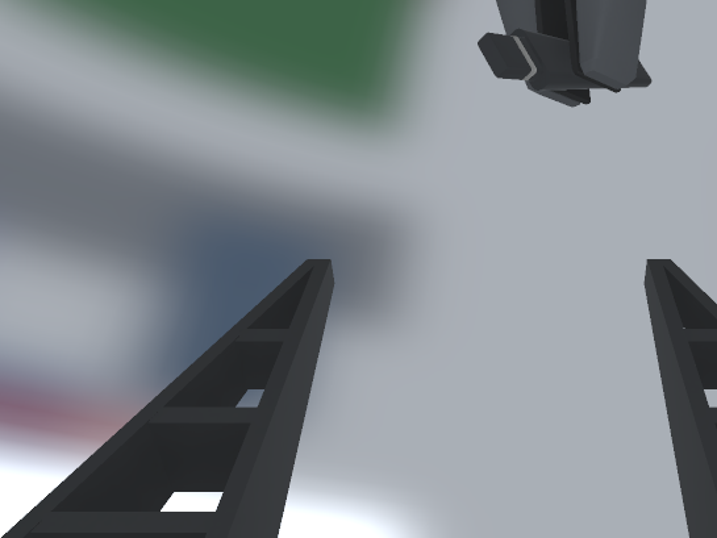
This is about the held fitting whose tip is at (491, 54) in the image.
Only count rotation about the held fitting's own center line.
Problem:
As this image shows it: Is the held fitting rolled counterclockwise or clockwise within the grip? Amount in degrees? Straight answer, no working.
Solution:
counterclockwise, 18°
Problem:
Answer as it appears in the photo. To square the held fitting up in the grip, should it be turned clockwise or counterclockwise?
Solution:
clockwise
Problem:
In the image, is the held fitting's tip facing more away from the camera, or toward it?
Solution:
toward
